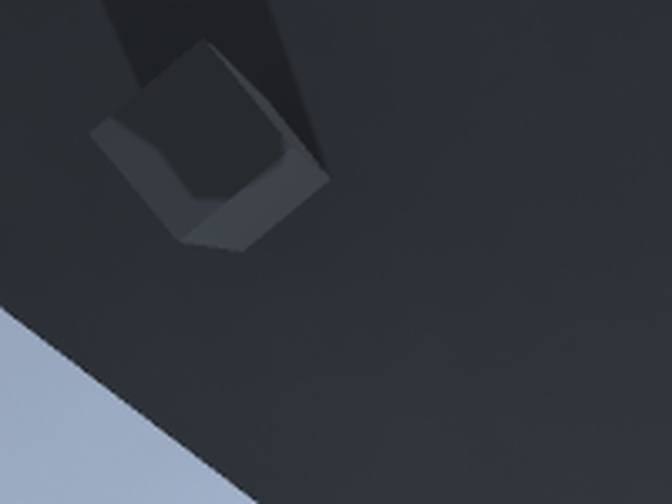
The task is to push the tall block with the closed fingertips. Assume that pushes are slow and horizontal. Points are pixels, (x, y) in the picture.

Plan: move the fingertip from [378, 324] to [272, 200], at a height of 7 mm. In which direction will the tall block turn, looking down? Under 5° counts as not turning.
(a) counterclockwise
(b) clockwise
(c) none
c
